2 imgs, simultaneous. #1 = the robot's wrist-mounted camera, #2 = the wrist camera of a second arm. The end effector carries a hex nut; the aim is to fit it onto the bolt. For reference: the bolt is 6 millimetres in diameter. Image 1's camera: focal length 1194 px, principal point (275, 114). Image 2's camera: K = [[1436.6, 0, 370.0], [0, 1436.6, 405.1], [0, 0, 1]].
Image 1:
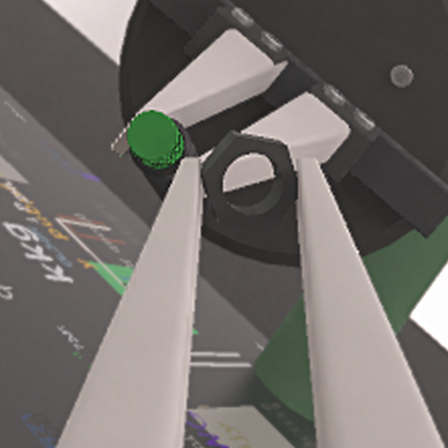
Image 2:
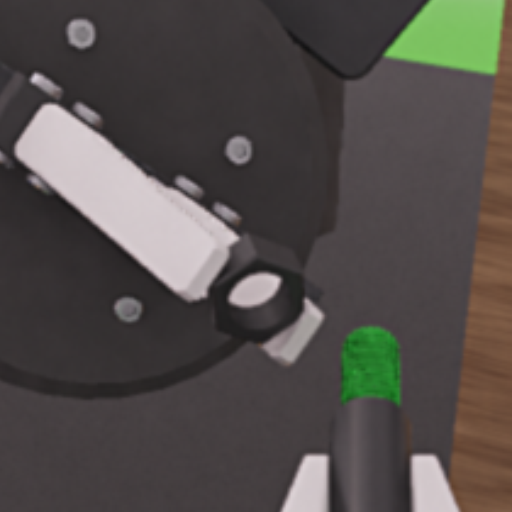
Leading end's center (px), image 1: (245, 177)
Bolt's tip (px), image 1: (151, 135)
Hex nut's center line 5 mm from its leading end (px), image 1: (253, 184)
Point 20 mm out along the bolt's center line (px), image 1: (135, 113)
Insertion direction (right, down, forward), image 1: [-0.02, 0.12, 0.99]
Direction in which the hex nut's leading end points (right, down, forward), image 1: [-0.19, -0.10, 0.98]
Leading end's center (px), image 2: (260, 302)
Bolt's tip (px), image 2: (370, 349)
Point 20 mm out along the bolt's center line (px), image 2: (370, 247)
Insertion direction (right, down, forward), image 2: [0.00, 0.61, -0.79]
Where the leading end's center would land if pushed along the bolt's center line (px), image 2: (257, 324)
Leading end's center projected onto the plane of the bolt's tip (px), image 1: (245, 179)

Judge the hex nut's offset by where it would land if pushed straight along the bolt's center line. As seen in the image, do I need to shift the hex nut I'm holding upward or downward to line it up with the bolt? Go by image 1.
upward

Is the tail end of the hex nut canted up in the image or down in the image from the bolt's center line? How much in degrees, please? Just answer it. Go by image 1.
Down, 13 degrees

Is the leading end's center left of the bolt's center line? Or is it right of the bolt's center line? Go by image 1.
Right

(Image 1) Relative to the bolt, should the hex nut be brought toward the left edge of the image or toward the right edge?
It should be brought toward the left edge.
